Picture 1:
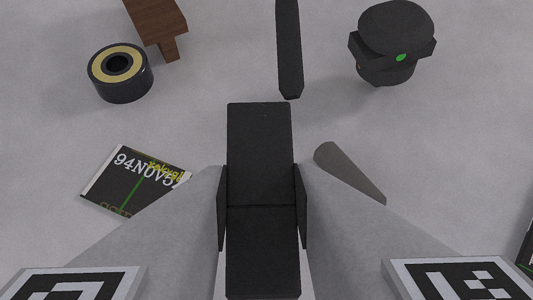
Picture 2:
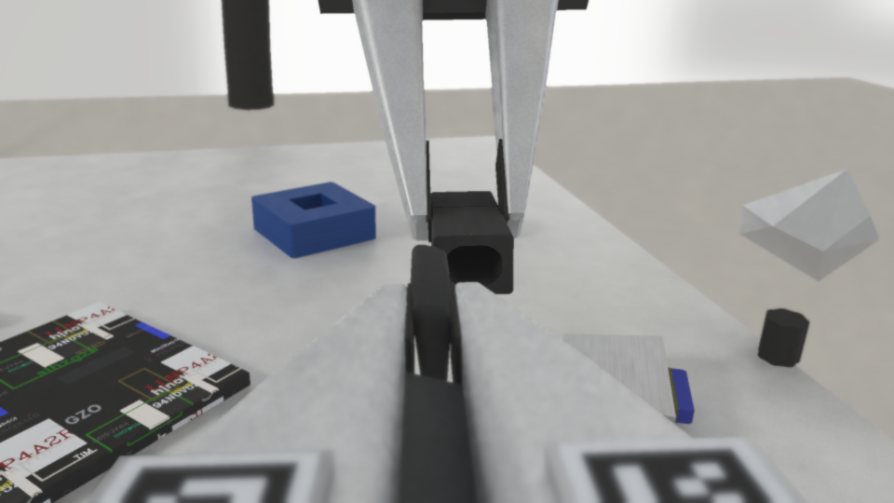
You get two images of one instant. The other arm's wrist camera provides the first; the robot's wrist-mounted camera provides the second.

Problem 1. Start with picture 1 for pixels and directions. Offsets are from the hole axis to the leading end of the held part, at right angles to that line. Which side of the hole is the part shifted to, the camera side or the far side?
The camera side, 5 mm.

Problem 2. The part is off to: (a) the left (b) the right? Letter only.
b
